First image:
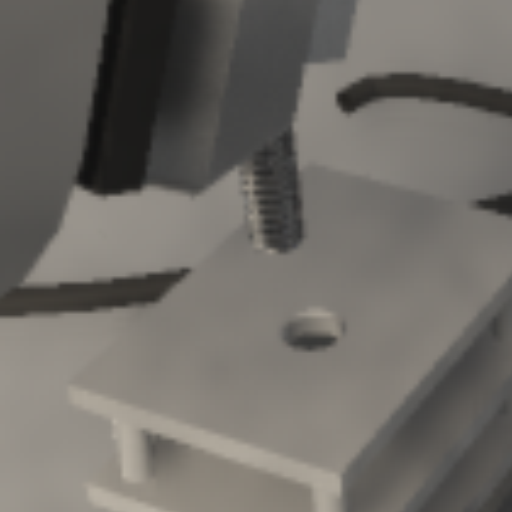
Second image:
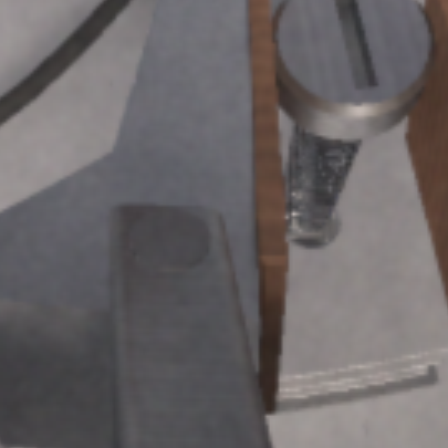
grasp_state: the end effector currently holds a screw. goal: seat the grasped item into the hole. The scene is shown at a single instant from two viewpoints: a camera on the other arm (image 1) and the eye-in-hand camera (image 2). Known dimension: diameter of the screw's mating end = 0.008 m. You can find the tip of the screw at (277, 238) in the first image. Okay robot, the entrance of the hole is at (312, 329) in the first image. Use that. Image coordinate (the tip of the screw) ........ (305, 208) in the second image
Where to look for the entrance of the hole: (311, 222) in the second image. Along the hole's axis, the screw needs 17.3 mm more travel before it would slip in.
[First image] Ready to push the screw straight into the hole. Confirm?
Not yet. Swing the screw's rear end 3° further from the camera, pivoting on its tip. Shift the screw 3.7 mm to the right and 1.1 mm further from the camera. Then slide it straight in.
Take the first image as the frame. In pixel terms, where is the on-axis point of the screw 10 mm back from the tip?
(270, 180)
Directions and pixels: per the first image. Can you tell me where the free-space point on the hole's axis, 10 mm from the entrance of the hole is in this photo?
(307, 274)
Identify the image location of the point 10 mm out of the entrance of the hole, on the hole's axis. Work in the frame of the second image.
(315, 203)
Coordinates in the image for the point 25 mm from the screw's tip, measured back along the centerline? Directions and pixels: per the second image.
(322, 151)
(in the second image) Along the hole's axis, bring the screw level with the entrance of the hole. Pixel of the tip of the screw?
(299, 241)
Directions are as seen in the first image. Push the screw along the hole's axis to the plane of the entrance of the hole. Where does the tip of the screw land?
(287, 336)
